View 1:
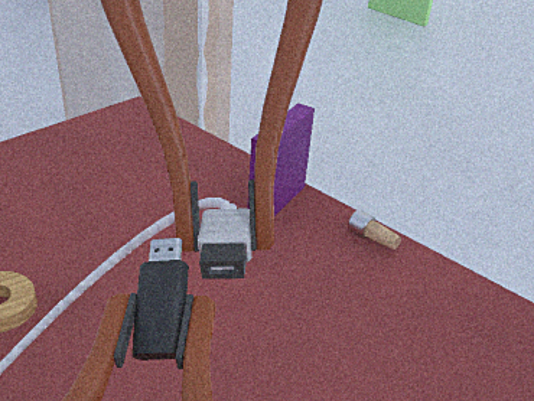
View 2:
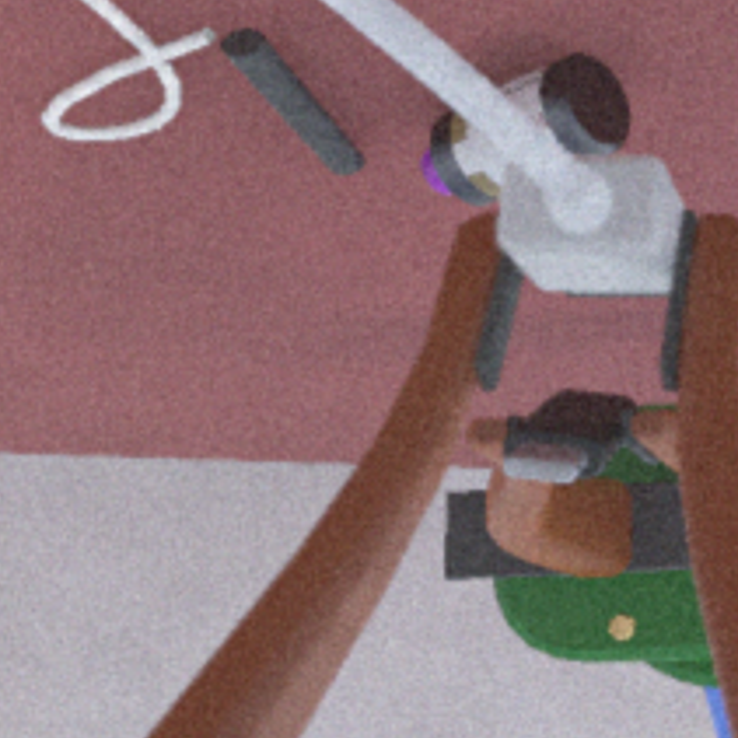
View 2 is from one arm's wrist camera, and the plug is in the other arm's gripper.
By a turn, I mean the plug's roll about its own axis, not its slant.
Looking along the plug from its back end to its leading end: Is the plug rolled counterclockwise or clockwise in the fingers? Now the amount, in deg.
Counterclockwise, 9°
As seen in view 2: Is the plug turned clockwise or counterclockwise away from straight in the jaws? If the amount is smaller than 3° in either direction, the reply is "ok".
Clockwise
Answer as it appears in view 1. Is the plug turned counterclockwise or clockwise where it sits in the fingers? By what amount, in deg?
Counterclockwise, 9°
